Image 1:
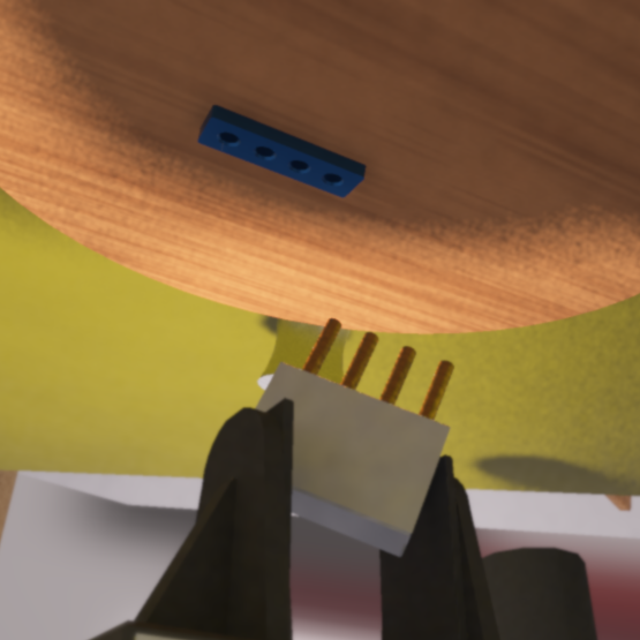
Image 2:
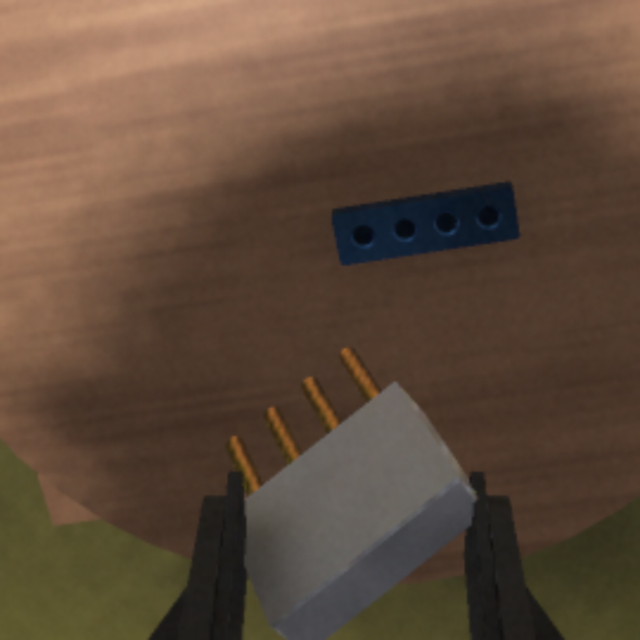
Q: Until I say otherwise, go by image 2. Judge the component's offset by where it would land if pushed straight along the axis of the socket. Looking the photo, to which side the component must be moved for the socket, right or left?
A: Right
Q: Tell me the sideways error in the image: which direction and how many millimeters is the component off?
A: Left, 14.3 mm
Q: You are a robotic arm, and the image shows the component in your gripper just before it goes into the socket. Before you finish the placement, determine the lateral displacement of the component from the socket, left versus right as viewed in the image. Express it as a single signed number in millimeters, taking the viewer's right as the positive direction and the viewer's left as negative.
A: -14.3 mm
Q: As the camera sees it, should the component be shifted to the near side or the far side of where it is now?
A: the near side
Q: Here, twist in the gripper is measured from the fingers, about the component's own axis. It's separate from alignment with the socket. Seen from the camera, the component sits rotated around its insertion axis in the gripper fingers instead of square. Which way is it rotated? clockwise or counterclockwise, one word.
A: counterclockwise
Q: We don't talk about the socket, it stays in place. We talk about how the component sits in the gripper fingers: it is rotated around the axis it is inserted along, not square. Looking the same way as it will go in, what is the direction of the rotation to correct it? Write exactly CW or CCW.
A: CW
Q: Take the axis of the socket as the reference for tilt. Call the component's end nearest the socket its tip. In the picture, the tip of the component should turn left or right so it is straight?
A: right
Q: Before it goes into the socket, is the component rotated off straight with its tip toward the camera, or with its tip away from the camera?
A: It's rotated with its tip toward the camera.
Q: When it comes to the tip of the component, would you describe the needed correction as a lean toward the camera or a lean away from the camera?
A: Away
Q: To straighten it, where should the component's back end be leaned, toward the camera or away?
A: It should be leaned toward the camera.
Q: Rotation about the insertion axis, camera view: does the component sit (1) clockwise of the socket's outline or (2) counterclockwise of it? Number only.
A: 2
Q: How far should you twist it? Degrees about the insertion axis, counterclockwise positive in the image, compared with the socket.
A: -23.9
